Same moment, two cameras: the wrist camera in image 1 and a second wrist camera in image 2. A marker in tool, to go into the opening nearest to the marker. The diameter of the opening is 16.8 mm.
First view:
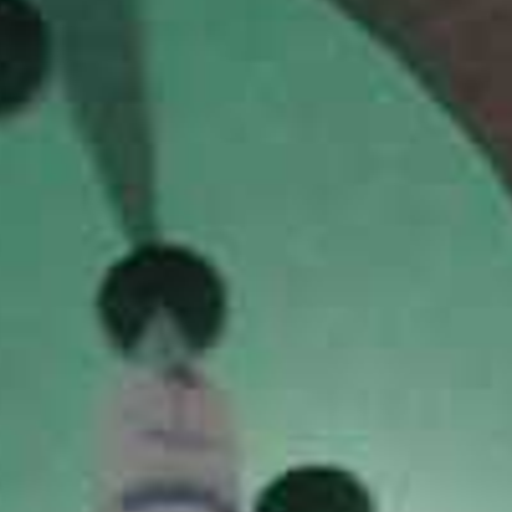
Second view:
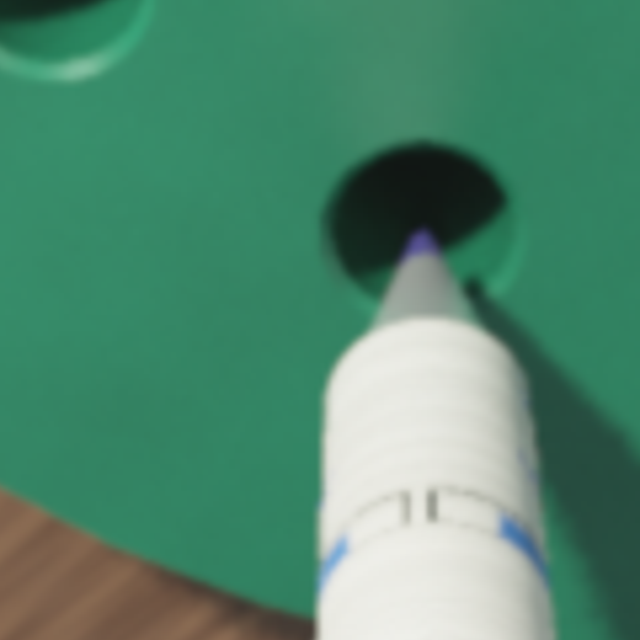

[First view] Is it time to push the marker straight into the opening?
Yes. It's lined up and straight, so push it straight in.
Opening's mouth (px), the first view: (161, 305)
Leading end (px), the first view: (161, 308)
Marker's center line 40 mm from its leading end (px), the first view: (167, 469)
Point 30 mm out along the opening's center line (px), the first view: (165, 419)
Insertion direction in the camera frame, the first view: [-0.04, -0.55, 0.83]
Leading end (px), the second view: (423, 240)
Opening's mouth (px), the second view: (423, 236)
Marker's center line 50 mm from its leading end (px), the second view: (433, 545)
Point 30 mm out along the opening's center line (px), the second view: (428, 401)
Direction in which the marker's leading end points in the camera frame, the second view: [-0.04, -0.55, 0.83]
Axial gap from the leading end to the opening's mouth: 1.0 mm
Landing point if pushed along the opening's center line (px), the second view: (423, 236)
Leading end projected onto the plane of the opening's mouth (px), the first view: (161, 305)
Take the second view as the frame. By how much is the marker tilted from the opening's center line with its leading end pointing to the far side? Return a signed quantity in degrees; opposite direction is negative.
0
